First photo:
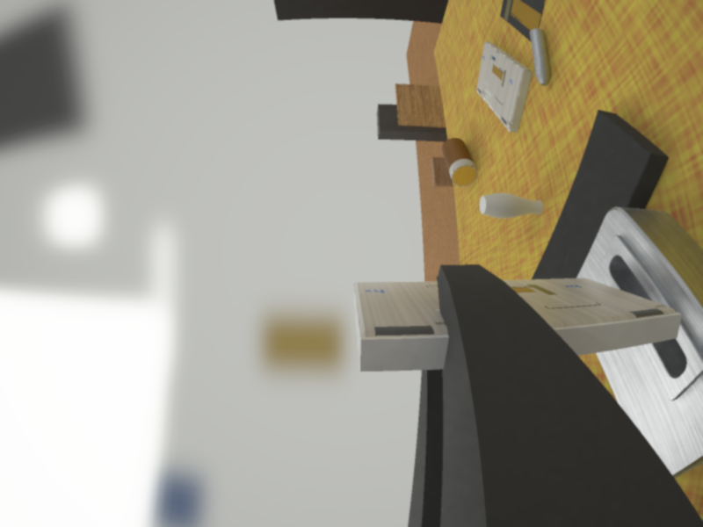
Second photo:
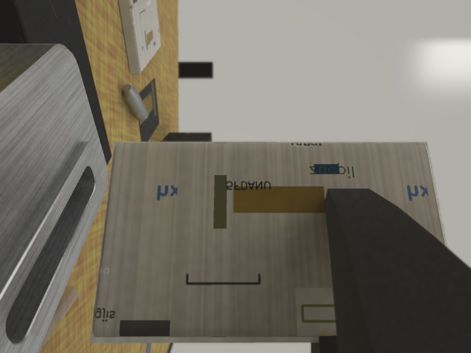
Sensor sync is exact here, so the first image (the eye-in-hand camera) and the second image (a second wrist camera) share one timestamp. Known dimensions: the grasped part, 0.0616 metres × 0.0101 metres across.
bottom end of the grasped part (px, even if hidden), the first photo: (623, 303)
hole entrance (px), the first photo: (645, 311)
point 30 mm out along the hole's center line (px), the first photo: (592, 317)
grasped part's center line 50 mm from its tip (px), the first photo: (516, 311)
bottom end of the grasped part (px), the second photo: (107, 233)
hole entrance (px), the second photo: (61, 237)
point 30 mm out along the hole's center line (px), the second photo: (160, 237)
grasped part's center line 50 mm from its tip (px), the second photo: (267, 233)
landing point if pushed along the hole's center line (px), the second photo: (68, 233)
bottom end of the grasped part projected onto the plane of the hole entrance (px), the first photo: (644, 301)

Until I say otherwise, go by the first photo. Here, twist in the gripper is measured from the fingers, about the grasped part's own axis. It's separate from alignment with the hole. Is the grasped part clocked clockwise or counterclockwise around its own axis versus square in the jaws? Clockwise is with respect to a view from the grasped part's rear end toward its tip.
counterclockwise

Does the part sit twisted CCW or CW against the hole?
It sits twisted 32° CCW.

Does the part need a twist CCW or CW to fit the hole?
It needs a 32° twist CW.
